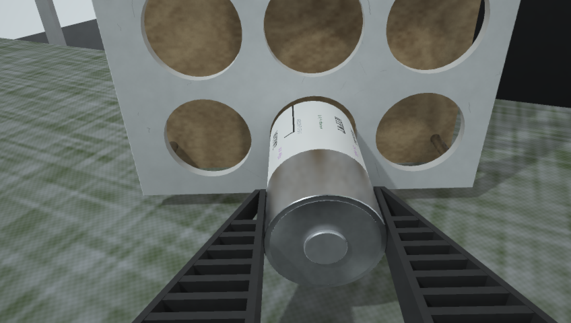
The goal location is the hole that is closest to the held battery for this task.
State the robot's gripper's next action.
Shift the held battery 0.07 cm right. Then push it straight in.

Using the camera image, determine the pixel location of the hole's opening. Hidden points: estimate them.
x=313, y=137

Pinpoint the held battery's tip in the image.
x=311, y=139

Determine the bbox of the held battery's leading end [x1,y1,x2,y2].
[270, 100, 353, 174]

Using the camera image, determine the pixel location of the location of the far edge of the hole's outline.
x=317, y=173

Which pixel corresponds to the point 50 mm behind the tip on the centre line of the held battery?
x=322, y=219

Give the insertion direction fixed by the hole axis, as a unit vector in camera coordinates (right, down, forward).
[0.00, -0.52, 0.86]

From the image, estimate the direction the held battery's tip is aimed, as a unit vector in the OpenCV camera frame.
[0.00, -0.51, 0.86]

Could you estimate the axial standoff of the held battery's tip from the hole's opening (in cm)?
0.14 cm

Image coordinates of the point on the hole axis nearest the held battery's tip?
x=313, y=138

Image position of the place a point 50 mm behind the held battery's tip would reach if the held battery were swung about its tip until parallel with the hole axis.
x=321, y=219

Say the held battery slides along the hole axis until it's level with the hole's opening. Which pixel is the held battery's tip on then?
x=311, y=137
